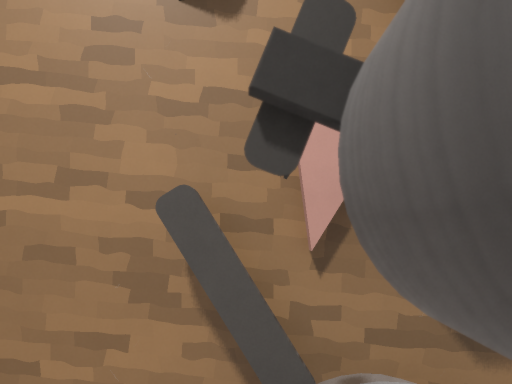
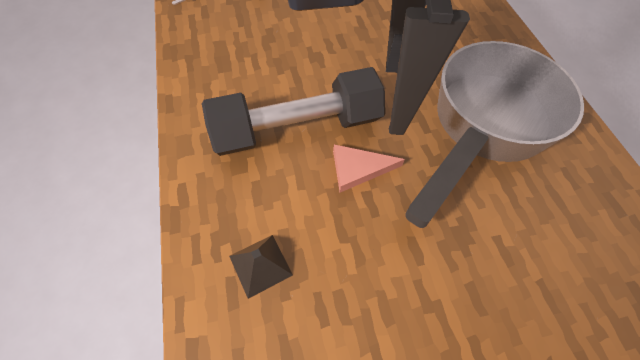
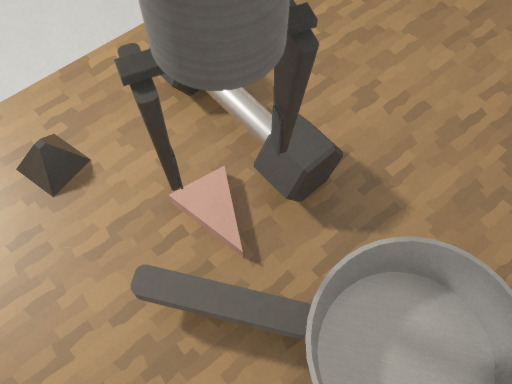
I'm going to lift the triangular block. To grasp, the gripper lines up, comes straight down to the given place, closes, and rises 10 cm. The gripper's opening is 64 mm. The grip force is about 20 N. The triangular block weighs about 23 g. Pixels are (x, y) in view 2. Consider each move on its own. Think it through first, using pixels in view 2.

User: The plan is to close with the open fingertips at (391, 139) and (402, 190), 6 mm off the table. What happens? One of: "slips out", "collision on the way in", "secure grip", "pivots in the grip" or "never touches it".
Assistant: Way in: clear.
The fingers overlap it by 8 mm from their tips.
Width at the pads: 8 mm
Once gripped, the pads press on it about 20° from head-on.
Weight: about 23 g
Center of mass: (359, 166), 41 mm horizontally from the middle of where it's gripped
The pads can hold that.
Answer: secure grip

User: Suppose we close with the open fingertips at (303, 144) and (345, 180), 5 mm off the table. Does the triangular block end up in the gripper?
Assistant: Way in: a finger hits the triangular block at (351, 174).
Answer: No

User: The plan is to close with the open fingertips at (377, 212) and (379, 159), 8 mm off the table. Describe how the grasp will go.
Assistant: Way in: a finger hits the triangular block at (374, 155).
Answer: A finger hits the triangular block on the way in.

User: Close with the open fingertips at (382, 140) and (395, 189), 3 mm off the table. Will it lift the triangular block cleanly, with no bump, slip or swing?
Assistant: Way in: clear.
The fingers overlap it by 11 mm from their tips.
Width at the pads: 13 mm
Once gripped, the pads press on it about 20° from head-on.
Weight: about 23 g
Center of mass: (359, 166), 33 mm horizontally from the middle of where it's gripped
The pads can hold that.
Answer: Yes.
